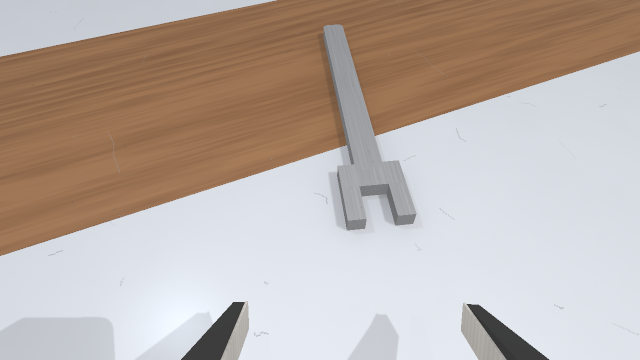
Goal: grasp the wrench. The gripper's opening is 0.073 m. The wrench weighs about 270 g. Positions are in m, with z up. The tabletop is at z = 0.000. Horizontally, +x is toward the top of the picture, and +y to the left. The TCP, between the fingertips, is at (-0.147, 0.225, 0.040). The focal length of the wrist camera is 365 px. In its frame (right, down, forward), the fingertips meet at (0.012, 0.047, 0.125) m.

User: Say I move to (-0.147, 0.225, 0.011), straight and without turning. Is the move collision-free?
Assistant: Yes

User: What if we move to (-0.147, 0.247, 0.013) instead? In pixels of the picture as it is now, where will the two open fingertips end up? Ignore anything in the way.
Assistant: (204, 337) and (385, 339)

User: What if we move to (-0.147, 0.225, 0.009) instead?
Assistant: (261, 340) and (439, 342)

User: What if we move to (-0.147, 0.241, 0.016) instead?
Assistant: (216, 335) and (402, 337)

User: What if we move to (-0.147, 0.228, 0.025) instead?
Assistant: (245, 328) and (440, 330)

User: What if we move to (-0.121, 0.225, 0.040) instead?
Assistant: (257, 246) and (444, 247)
